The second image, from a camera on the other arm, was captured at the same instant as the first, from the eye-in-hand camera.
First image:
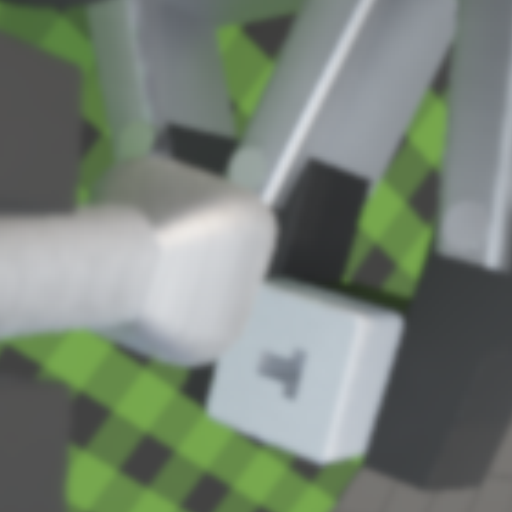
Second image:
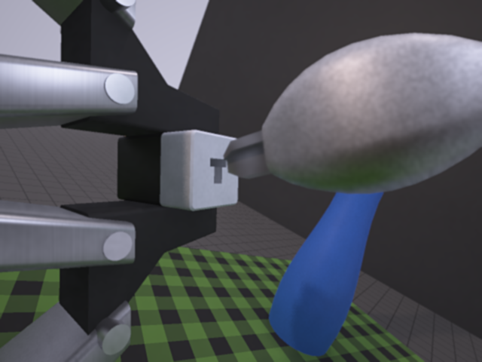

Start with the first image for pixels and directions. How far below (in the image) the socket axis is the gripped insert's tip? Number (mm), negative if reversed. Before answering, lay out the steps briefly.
Tip at (250, 253), socket at (279, 368)
Gap along the axis ≈ 11.4 mm
Pushed straight in, it lands at (315, 257)
Its miss has a component of 111.1 px up in the image
Scale that way ≈ 10.56 px/mm
Offset = 111.1 / 10.56 = 10.5 mm
=> -10.5
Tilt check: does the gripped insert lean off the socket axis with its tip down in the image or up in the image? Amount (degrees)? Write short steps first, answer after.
Tip at (250, 253)
30 mm back along its center line: (91, 267)
If it were straight, that would be at (9, 239)
The difference has a component of 31.7 px down in the image
At about 15.22 px/mm, that's 31.7 / 15.22 = 2.1 mm
Its rear end leans asin(2.1 / 30) = 4° that way, so its tip points up in the image
=> Up, 4 degrees
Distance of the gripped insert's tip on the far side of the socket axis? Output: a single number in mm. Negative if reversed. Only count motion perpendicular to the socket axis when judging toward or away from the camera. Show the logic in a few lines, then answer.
The first image: tip at (250, 253), socket at (279, 368)
The second image: tip at (229, 164), socket at (218, 171)
Let g be the gap along the axis, d the offset away from the first image's camera, and s the offset downward in the first image
s ≈ -10.5 mm
In the first image it looks 1.6 mm out along the axis: 0.52 g + 0.85 d + 0.07 s = 1.6
In the second image it looks 1.5 mm out along the axis: 0.77 g + 0.18 d + 0.61 s = 1.5
Solving: g = 11.2 mm, d = -4.1 mm
=> -4.1
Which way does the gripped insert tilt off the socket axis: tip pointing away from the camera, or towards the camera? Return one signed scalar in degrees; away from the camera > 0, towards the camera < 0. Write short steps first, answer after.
If it were straight, the gripped insert would be seen about 33° from end-on
It's seen about 20° from end-on
Its rear end leans 33 - 20 = 13° towards the camera, so its tip points away from the camera
=> 13
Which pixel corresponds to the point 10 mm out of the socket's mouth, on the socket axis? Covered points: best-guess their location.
(221, 373)
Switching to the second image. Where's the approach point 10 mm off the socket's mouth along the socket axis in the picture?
(261, 172)
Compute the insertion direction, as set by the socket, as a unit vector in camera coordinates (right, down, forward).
[-0.82, -0.04, 0.57]
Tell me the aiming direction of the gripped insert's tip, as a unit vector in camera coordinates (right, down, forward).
[-0.81, 0.18, 0.56]
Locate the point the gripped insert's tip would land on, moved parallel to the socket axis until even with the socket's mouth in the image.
(174, 164)
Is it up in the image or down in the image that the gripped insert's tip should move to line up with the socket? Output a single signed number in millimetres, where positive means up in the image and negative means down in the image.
-1.1
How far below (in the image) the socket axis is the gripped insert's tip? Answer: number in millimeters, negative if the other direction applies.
-1.1
